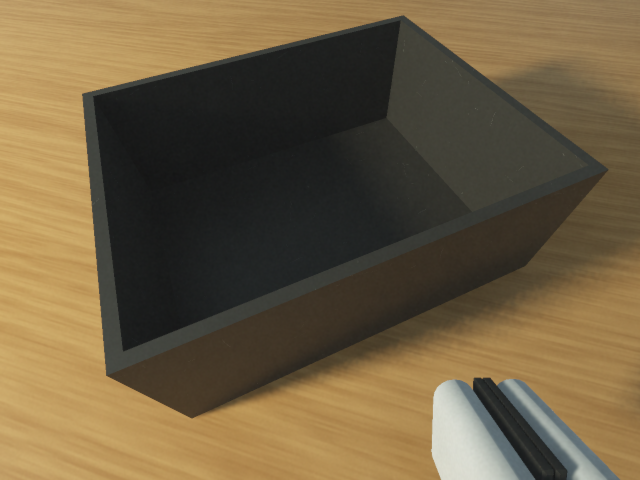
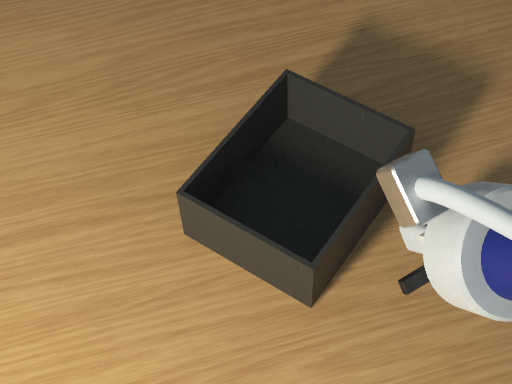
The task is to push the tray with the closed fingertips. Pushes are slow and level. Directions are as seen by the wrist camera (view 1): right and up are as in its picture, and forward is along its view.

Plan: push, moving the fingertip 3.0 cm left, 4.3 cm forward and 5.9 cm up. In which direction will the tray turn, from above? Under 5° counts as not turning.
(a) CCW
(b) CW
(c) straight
c
